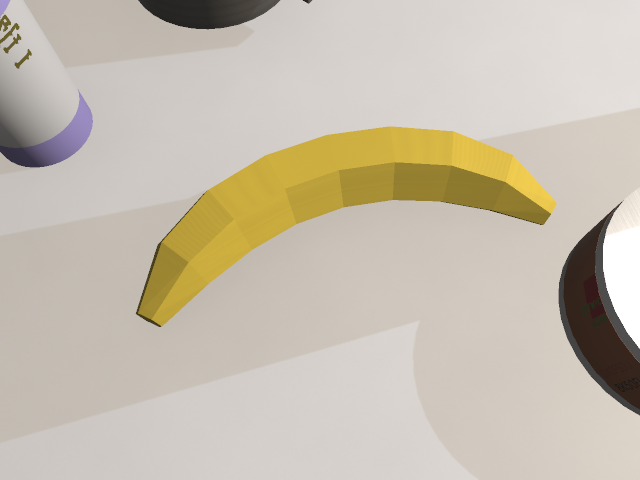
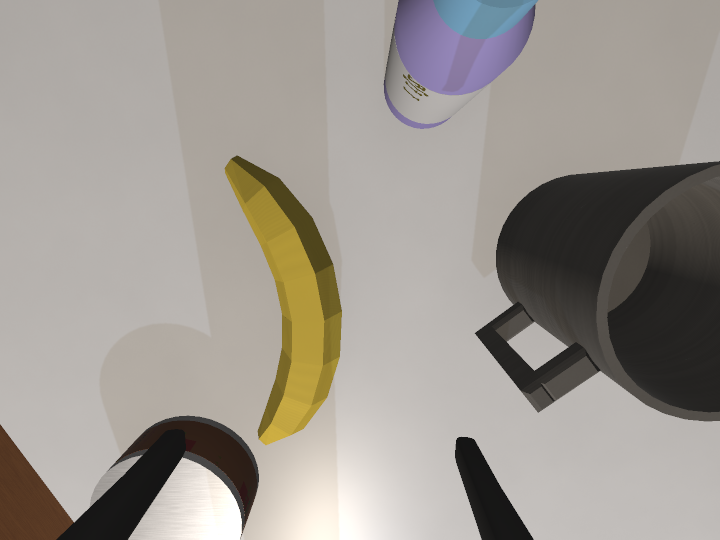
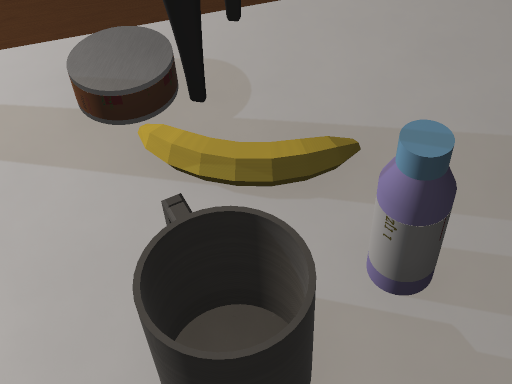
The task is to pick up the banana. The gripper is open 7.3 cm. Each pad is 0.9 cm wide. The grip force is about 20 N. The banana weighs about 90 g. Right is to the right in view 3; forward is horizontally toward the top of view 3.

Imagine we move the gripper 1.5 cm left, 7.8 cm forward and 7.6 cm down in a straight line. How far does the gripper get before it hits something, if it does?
All the way
